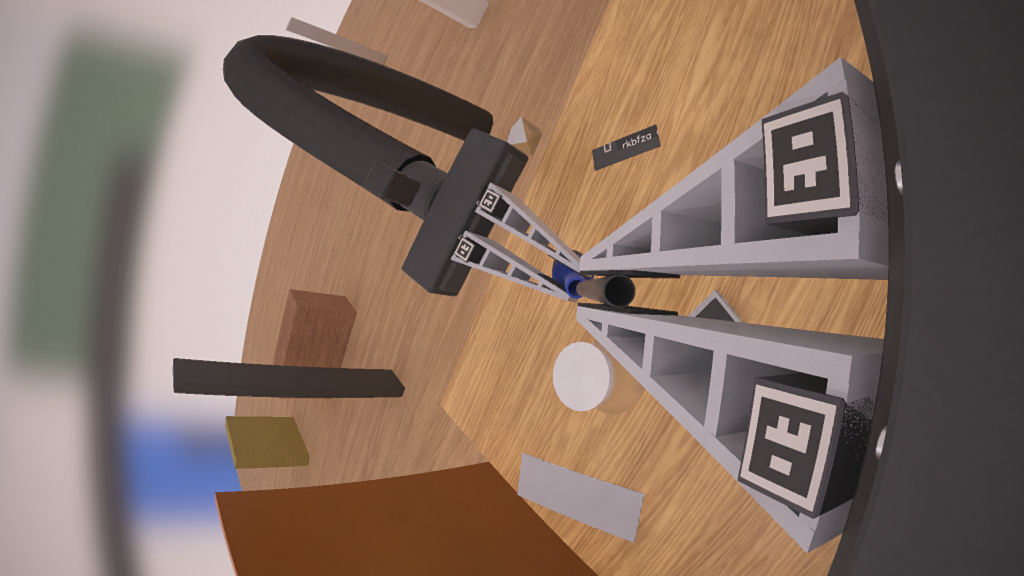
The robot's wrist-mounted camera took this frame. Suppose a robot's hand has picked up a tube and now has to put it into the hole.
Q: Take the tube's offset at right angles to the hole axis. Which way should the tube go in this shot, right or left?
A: It should go left.
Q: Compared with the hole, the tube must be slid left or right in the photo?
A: Left
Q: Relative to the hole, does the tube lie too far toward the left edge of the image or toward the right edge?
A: It lies too far toward the right edge.
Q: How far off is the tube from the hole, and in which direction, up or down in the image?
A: 3.9 mm up
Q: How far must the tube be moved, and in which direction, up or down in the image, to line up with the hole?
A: 3.9 mm down
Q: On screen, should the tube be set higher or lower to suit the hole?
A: lower
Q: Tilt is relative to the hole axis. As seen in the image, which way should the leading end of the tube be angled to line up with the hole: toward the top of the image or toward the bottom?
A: top
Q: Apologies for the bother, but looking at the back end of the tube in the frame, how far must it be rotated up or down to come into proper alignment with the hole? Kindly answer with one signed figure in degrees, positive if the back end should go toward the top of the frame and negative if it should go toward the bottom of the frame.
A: -9°
